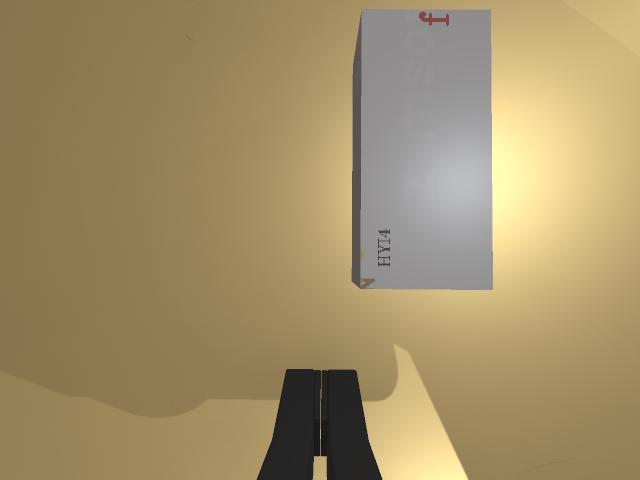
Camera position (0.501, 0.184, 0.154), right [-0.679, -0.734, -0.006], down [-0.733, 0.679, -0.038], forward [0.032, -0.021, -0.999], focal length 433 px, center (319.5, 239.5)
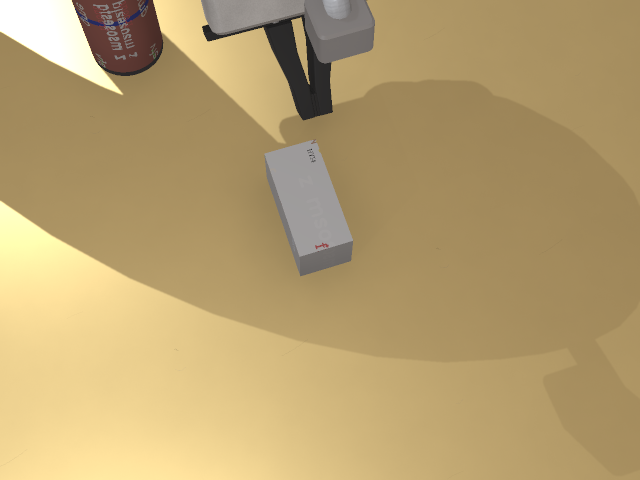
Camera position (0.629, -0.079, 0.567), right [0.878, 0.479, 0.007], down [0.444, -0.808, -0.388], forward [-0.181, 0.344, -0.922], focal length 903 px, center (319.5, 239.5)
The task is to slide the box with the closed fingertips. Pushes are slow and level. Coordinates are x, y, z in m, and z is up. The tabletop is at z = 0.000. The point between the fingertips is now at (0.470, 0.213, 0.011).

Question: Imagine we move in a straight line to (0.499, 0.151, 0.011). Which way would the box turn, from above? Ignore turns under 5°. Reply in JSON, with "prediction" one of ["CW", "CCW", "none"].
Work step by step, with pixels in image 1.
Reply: The push goes from (321, 389) to (399, 194).
In image 1, it goes mostly up.
The center of mass is at (412, 161). Projected to the push's height, it's at (408, 166).
The push's line passes through the center of mass.
Pushing up, through the center of mass, slides it with almost no turn.
Answer: {"prediction": "none"}
